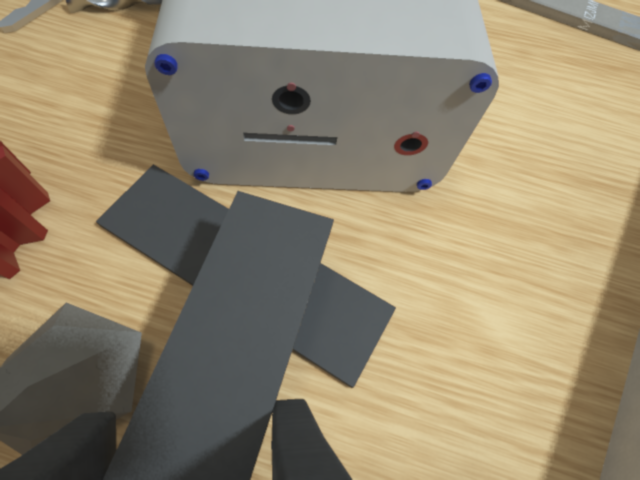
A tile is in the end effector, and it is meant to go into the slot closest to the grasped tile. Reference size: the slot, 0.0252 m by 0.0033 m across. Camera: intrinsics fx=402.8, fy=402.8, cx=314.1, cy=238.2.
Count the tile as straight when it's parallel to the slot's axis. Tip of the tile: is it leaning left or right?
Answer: Right.

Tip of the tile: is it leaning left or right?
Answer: Right.
